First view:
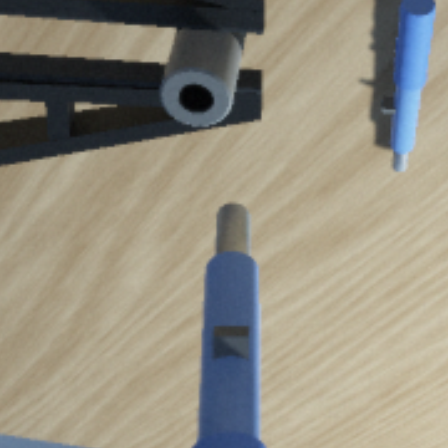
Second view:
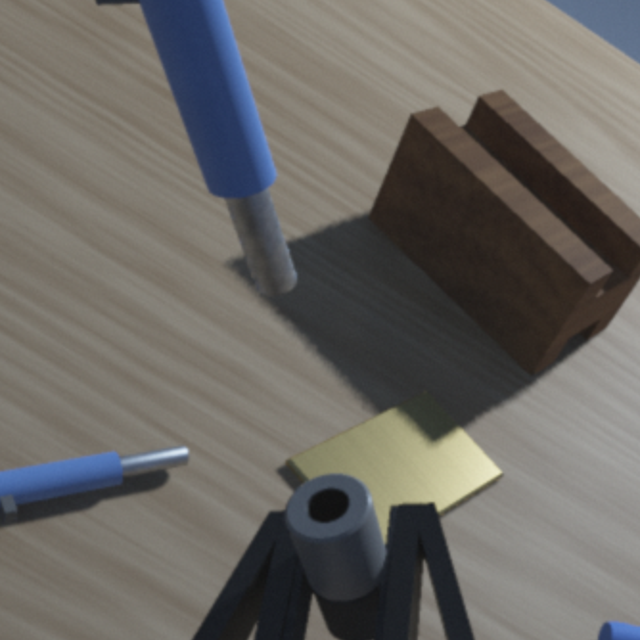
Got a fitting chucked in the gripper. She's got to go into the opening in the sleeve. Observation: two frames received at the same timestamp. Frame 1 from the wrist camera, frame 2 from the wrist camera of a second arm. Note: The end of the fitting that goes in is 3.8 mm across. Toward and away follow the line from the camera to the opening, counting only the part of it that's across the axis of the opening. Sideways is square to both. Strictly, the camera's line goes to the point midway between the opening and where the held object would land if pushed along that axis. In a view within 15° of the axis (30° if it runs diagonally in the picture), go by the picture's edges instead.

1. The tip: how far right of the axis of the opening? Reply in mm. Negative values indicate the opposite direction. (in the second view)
1.8
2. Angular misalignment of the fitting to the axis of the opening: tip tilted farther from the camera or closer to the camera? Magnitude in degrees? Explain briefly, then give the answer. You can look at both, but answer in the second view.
If it were straight, the fitting would be seen about 49° from end-on
It's seen about 55° from end-on
Its rear end leans 55 - 49 = 6° farther from the camera, so its tip points closer to the camera
Answer: 6 degrees closer
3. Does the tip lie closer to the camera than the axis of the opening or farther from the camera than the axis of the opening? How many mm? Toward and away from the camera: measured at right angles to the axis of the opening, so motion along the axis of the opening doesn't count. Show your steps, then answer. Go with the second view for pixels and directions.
The second view: tip at (277, 284), opening at (327, 505)
The first view: tip at (233, 215), opening at (195, 98)
Let g be the gap along the axis, d the offset away from the second view's camera, and s the offset to the right in the second view
s ≈ 1.8 mm
In the second view it looks 21.7 mm out along the axis: 0.61 g + 0.79 d - 0.01 s = 21.7
In the first view it looks 12.6 mm out along the axis: 0.55 g - 0.43 d + 0.71 s = 12.6
Solving: g = 26.2 mm, d = 7.2 mm
Answer: 7.2 mm farther
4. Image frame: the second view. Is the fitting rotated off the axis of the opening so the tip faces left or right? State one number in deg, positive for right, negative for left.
1
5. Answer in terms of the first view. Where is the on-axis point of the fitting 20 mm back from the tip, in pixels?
(231, 317)
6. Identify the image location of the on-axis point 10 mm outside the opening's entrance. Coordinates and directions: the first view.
(185, 140)
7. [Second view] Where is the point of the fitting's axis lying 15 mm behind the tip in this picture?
(230, 146)
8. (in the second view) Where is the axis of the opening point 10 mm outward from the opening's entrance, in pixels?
(309, 449)
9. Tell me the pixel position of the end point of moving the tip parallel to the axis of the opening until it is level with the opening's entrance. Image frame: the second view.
(328, 451)
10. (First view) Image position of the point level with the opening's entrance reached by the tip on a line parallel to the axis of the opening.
(254, 99)
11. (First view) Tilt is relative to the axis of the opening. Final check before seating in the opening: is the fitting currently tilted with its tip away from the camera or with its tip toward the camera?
It is tilted with its tip 4° away from the camera.
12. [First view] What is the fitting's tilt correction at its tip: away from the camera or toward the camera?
The tip needs 4° toward the camera.
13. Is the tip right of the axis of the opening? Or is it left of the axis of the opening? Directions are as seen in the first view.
Right
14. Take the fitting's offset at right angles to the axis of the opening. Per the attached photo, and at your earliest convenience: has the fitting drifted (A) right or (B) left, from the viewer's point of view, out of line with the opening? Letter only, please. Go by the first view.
A
